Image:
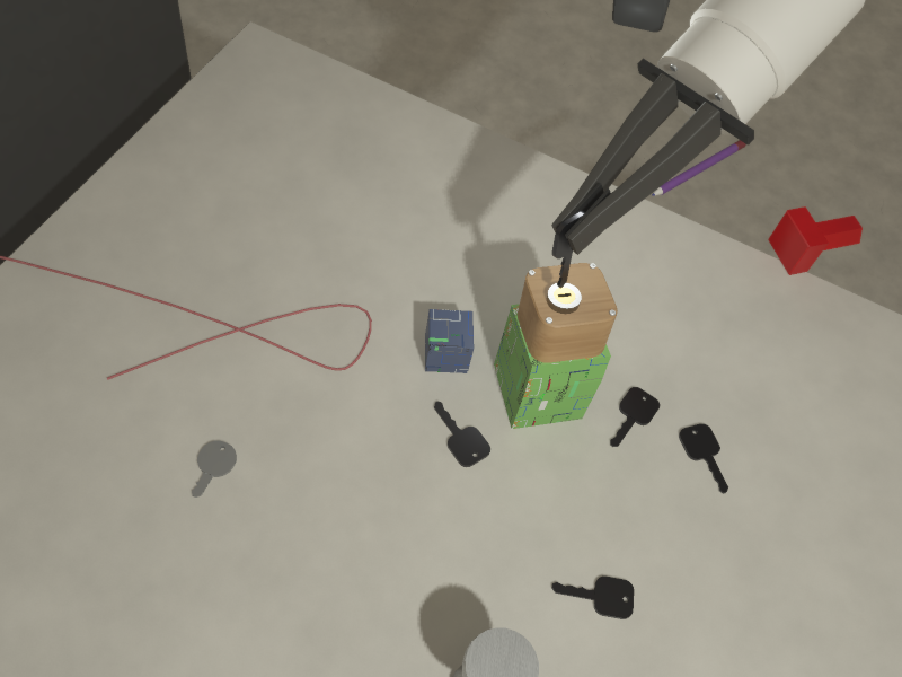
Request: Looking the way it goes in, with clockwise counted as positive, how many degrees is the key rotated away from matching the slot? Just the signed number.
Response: -30
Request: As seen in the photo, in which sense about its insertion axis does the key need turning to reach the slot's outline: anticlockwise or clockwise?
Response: clockwise
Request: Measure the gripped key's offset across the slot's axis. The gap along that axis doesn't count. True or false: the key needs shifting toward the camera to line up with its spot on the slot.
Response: False
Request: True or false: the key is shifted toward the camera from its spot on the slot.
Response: True
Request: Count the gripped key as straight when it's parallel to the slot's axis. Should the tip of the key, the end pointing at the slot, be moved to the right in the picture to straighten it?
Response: No
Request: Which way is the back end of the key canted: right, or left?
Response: It's canted left.
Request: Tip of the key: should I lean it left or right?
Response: Left.
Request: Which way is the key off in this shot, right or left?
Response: It's off to the left.
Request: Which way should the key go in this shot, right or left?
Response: It should go right.
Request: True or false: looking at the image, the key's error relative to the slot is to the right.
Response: False
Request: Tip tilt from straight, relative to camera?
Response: 5° toward the camera.
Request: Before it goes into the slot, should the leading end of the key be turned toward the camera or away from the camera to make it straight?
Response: away
